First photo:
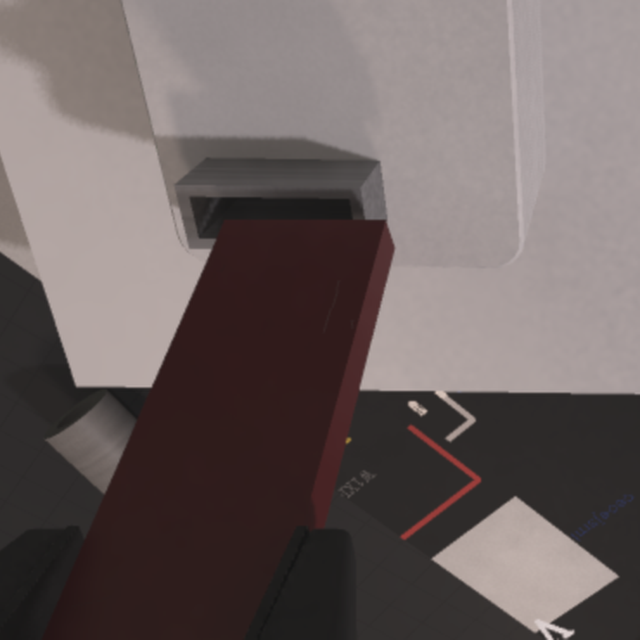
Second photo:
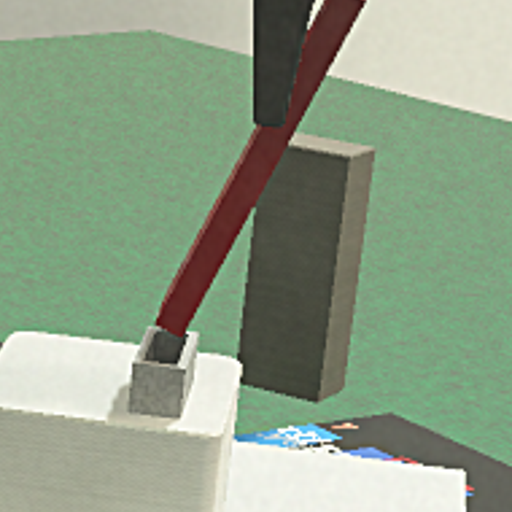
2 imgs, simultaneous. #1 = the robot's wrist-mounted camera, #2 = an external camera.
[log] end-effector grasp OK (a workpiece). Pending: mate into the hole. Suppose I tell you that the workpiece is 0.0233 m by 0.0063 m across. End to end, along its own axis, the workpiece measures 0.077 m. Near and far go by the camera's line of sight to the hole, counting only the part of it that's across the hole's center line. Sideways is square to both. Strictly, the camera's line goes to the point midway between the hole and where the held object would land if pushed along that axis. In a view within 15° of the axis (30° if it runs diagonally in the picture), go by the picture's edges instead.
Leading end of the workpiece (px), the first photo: (311, 233)
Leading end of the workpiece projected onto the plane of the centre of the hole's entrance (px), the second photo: (170, 337)
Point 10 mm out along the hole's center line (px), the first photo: (246, 249)
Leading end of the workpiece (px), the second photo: (172, 317)
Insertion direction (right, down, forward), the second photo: [-0.07, 0.94, 0.32]
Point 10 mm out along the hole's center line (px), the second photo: (171, 300)
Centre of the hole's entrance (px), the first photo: (273, 218)
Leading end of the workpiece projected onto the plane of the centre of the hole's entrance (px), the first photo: (321, 219)
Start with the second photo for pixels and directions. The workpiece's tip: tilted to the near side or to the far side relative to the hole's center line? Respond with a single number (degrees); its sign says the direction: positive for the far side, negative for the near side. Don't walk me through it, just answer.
1
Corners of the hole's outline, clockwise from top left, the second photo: (156, 329), (189, 333), (177, 365), (142, 361)
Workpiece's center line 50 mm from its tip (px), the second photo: (287, 105)
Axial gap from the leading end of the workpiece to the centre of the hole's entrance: 4 mm
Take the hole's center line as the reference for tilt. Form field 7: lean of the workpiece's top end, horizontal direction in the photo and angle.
Right, 21°
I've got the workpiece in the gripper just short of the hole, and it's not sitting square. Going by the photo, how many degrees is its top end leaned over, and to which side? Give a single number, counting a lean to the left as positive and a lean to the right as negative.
-21°
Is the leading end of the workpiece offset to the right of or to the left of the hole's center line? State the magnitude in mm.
Right, 1 mm
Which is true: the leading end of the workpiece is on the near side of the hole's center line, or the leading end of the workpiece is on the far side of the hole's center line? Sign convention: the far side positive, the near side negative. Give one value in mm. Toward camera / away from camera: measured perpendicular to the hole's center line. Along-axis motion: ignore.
7
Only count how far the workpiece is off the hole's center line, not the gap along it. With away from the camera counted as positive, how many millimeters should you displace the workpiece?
-7 mm
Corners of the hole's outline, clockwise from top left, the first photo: (189, 196), (349, 198), (355, 240), (198, 238)
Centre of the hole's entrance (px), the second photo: (166, 347)
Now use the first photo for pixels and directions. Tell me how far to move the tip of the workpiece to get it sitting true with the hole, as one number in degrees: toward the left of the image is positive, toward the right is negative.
-14°
